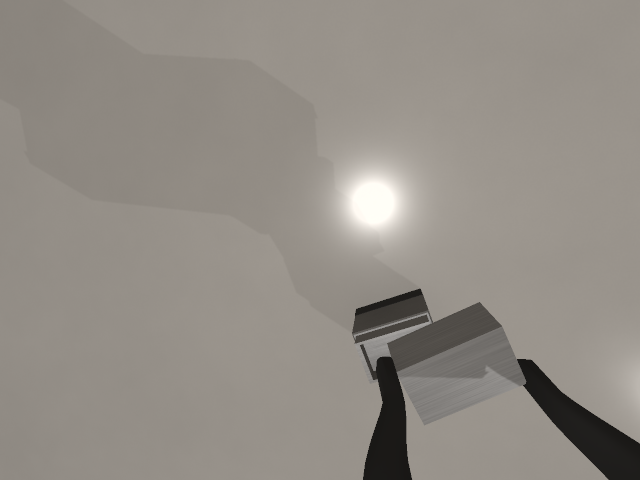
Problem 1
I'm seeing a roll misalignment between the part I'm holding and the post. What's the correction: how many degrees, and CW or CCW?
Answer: 6° CW
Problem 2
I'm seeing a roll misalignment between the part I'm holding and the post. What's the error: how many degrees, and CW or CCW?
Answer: 6° CCW
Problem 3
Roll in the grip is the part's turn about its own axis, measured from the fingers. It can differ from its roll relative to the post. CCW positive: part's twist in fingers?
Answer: +28°
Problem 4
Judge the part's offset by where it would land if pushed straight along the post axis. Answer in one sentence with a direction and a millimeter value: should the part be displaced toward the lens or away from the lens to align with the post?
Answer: It should be displaced 2.9 mm away from the lens.
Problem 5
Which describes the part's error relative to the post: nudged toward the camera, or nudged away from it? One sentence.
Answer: It's nudged toward the camera.
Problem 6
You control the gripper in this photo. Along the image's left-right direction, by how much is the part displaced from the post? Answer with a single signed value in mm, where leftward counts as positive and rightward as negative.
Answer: -17.4 mm
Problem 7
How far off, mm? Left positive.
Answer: -17.4 mm
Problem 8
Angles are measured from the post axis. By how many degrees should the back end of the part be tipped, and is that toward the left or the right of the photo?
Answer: 6°, toward the left.
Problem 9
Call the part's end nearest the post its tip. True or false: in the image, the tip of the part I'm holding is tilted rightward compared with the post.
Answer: False
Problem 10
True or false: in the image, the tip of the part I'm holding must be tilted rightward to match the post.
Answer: True
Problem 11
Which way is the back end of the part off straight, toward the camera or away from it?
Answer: Away from the camera, by 9°.
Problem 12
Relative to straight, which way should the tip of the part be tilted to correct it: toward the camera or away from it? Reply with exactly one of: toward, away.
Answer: away
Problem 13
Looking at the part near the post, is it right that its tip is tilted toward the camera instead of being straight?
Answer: Yes
